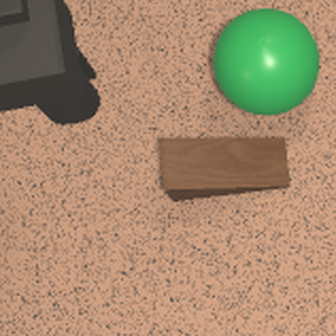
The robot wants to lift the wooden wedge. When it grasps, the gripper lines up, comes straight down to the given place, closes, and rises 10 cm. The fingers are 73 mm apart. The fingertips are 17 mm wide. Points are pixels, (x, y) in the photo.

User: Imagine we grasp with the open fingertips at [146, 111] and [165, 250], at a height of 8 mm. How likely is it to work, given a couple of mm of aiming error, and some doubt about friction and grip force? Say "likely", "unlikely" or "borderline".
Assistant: borderline
